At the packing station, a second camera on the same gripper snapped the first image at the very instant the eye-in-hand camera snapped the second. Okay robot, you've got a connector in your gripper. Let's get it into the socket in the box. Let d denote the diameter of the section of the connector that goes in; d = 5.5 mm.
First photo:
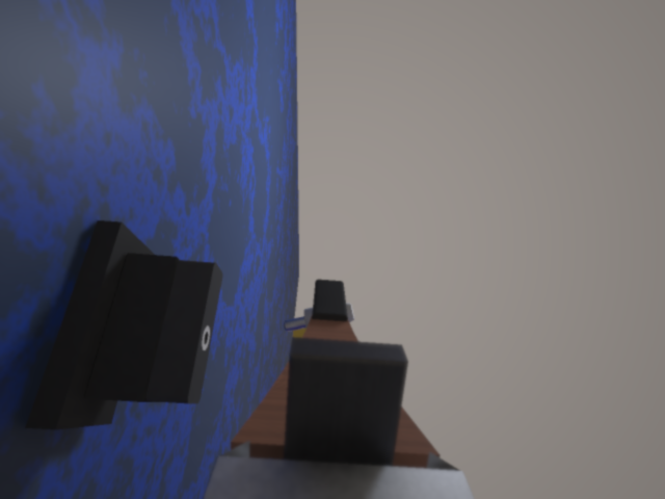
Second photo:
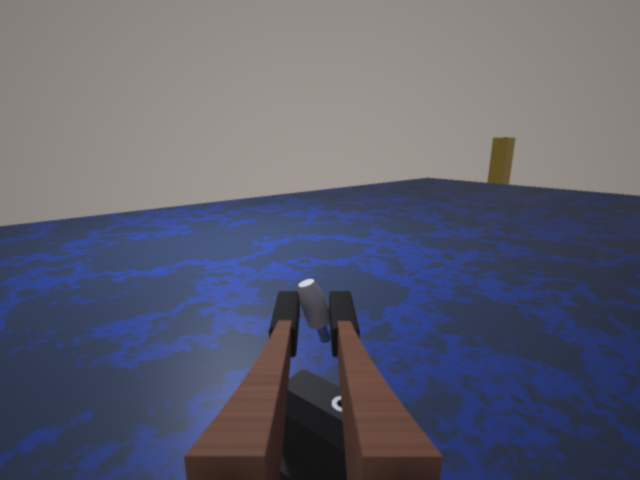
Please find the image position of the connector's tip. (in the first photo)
(284, 326)

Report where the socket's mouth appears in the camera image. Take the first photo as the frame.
(206, 338)

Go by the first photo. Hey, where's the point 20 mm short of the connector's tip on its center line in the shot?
(325, 317)

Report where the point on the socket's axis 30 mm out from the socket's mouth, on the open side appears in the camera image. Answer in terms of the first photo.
(268, 342)

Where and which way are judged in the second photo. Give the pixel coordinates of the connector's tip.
(326, 340)

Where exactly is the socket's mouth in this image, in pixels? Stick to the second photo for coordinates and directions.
(342, 403)

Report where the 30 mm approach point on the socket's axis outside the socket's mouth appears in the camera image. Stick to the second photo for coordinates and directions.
(343, 353)

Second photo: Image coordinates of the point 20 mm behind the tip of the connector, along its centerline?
(314, 306)

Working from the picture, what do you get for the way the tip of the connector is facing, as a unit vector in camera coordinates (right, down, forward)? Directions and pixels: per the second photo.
[0.30, 0.92, 0.25]

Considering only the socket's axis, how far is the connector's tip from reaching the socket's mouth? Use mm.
37.5 mm

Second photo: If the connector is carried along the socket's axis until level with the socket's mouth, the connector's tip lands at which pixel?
(325, 403)

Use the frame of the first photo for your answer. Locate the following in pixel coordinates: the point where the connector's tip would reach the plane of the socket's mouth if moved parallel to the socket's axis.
(205, 320)

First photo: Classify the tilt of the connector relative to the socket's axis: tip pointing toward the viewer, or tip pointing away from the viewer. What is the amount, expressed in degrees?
9.0 degrees away

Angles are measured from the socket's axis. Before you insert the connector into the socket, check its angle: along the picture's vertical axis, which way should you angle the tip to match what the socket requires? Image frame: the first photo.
Up

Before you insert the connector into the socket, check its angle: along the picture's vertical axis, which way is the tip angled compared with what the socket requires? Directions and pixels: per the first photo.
Down

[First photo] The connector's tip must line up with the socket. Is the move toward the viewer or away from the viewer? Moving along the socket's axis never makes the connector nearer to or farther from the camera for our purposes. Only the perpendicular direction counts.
Away

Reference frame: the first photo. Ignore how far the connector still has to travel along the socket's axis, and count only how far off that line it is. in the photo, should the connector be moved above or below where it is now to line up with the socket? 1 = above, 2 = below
2

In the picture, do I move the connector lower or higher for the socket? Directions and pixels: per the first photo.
Move it lower in the picture.
